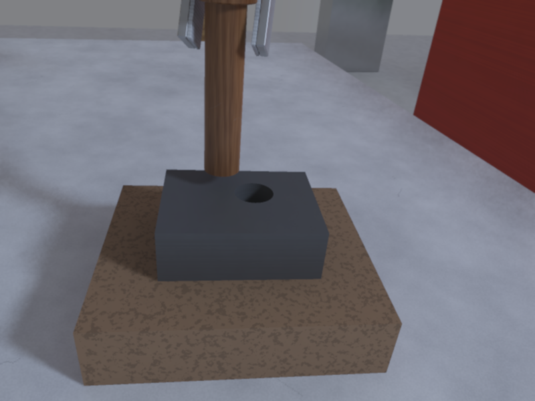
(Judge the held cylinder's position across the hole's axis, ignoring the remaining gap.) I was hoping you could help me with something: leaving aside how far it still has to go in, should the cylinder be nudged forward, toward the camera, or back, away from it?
forward
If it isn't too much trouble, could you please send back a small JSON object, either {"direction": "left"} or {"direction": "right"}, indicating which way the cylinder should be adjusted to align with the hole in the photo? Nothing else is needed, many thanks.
{"direction": "right"}
